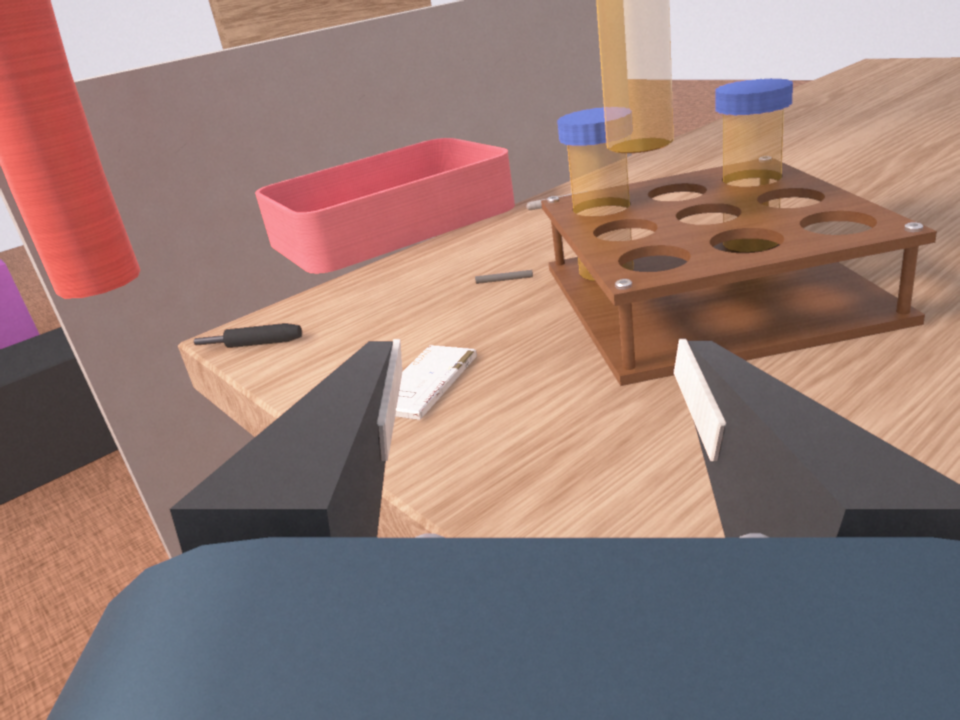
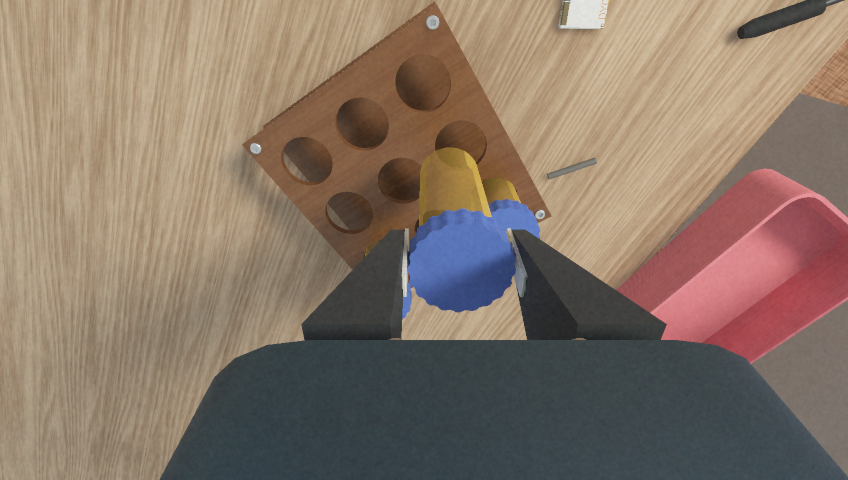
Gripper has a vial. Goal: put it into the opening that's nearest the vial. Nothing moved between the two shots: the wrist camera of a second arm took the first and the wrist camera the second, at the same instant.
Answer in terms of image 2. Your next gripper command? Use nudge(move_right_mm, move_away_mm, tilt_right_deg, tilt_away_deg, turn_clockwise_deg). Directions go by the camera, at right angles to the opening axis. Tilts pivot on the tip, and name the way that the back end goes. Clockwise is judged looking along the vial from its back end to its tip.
nudge(8.4, 0.3, 0, 0, 0)
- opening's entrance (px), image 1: [625, 229]
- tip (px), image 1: [639, 145]
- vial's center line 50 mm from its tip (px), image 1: [633, 15]
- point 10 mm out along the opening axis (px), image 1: [623, 207]
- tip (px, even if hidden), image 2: [448, 174]
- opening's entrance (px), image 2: [460, 146]
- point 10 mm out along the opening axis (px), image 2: [462, 152]
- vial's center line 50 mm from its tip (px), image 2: [455, 226]
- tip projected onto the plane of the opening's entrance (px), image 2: [445, 148]
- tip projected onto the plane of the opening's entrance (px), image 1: [644, 228]
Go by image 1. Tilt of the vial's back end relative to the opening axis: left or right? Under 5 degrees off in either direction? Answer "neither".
neither
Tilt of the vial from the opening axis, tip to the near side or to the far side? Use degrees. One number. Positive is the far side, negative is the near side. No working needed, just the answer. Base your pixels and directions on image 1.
0
